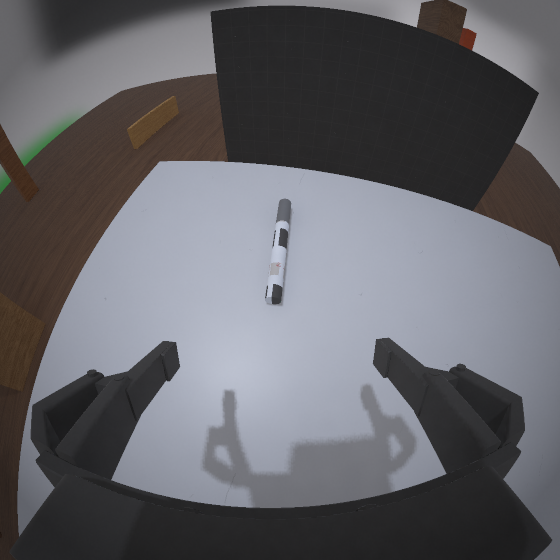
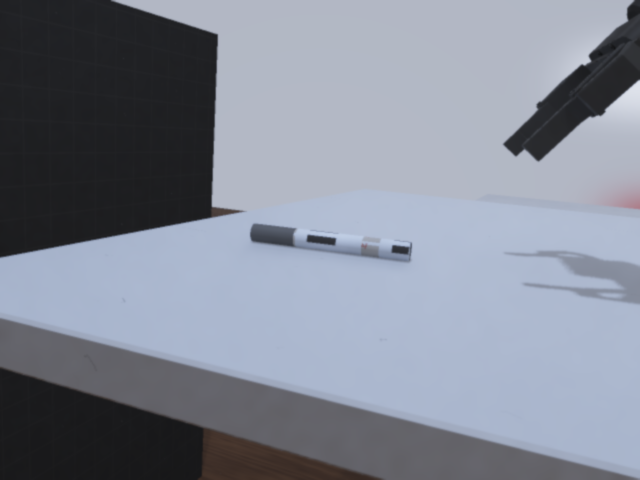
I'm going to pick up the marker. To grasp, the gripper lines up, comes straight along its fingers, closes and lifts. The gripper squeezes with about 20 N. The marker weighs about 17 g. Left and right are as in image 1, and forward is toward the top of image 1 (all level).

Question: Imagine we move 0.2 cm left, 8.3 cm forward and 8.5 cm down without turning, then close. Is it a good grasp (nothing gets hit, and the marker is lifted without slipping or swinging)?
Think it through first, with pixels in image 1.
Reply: Open fingertips: (220, 293) and (329, 291)
Their height above the table: 1.0 cm
Way in: clear.
The fingers overlap it by 0.9 cm from their tips.
Width at the pads: 1.5 cm
Once gripped, the pads press on it head-on.
Weight: about 17 g
Center of mass: (279, 244)
The pads can hold that.
Answer: Yes
